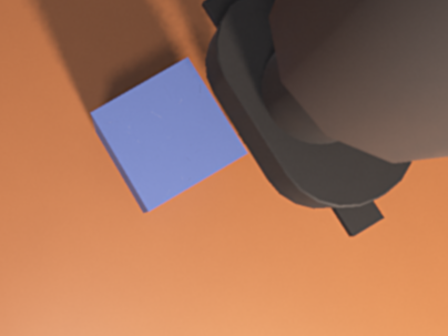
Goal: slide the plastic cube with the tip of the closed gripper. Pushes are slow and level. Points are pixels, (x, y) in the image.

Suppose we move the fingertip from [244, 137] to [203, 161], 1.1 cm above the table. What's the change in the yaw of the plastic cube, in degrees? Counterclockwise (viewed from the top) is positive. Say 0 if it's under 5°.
-14

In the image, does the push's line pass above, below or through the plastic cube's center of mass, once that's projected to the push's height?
Below it

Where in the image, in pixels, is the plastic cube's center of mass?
[163, 141]

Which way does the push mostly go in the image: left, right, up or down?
left
